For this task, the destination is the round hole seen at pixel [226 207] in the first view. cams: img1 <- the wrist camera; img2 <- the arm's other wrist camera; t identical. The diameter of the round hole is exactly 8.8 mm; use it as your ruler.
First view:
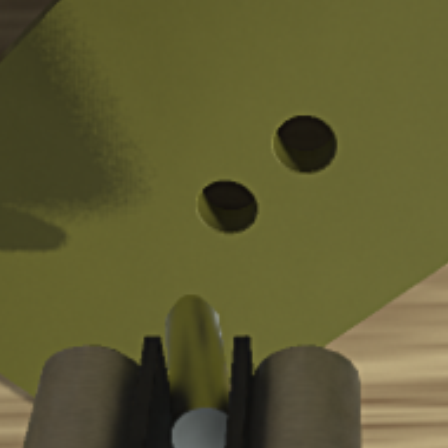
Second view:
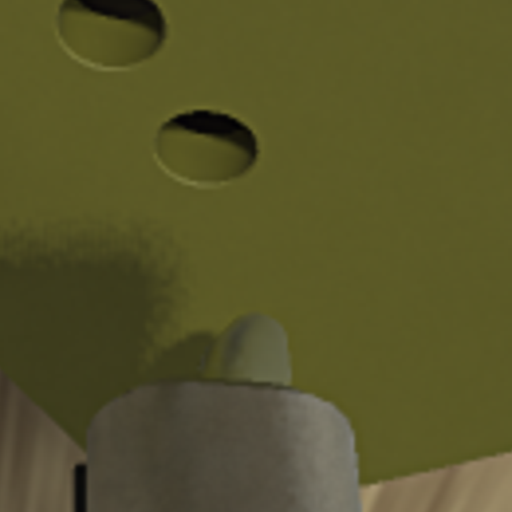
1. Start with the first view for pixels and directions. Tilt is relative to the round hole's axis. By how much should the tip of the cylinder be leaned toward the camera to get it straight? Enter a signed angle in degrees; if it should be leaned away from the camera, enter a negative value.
13°
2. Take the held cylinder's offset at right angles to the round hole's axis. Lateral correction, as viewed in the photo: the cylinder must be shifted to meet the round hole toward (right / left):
Right
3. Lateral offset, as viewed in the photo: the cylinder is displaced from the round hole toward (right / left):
Left
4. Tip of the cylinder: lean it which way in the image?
Right
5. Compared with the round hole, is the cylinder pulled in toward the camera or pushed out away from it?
Pushed out
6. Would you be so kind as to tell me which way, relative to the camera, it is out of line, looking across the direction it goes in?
Away from the camera
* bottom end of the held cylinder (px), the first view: (191, 310)
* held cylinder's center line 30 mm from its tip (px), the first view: (203, 424)
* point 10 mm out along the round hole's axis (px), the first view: (221, 246)
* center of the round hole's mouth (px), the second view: (205, 149)
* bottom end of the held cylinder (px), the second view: (258, 336)
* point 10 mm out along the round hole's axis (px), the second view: (195, 234)
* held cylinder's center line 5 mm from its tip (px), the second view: (244, 374)
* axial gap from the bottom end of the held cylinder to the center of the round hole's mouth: 16.1 mm
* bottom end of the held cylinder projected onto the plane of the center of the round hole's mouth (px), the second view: (269, 196)
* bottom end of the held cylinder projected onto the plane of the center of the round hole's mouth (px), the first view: (202, 245)
